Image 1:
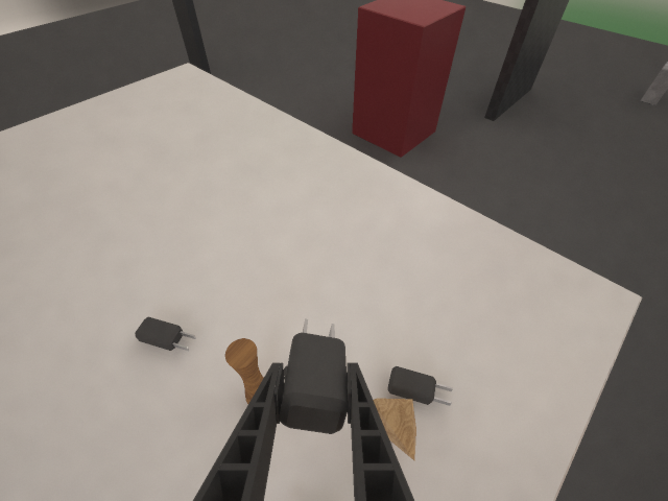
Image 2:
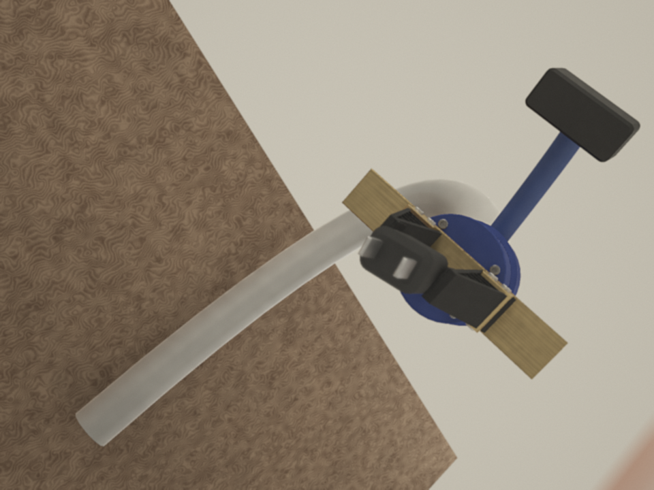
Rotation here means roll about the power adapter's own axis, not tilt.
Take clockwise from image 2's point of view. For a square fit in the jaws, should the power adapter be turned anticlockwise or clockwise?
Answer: clockwise
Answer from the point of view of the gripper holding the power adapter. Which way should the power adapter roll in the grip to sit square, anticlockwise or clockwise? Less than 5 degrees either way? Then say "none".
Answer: anticlockwise
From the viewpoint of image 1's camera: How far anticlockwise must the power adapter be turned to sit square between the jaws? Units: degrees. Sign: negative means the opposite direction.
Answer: 12.0
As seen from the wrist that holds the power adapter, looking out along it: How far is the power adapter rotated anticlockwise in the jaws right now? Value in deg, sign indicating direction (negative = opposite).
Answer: -12.0
